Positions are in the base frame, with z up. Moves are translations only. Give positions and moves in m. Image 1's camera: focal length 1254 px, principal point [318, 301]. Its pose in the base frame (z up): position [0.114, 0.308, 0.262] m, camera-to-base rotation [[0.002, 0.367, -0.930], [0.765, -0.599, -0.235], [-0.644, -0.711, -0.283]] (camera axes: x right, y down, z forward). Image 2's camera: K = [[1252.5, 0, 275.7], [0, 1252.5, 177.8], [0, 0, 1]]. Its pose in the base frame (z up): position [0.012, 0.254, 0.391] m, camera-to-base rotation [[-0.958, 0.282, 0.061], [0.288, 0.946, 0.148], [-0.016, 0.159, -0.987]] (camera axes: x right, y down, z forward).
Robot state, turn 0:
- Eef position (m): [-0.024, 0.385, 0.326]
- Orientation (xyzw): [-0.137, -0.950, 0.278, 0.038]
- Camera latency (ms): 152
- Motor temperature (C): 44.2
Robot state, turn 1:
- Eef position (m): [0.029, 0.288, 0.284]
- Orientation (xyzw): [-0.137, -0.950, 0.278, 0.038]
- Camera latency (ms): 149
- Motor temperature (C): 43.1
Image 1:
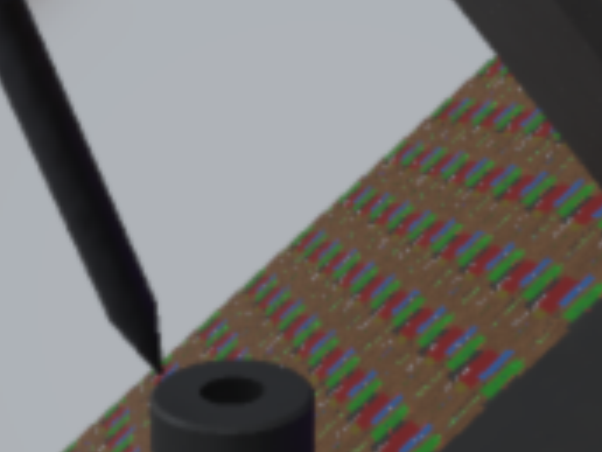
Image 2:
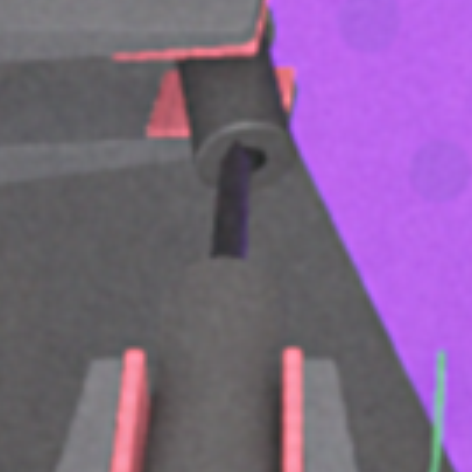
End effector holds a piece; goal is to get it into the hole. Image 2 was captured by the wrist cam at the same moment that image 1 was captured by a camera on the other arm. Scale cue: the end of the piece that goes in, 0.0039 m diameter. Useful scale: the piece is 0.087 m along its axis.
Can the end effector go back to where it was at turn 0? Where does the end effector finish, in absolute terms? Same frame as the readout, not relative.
[-0.024, 0.385, 0.326]
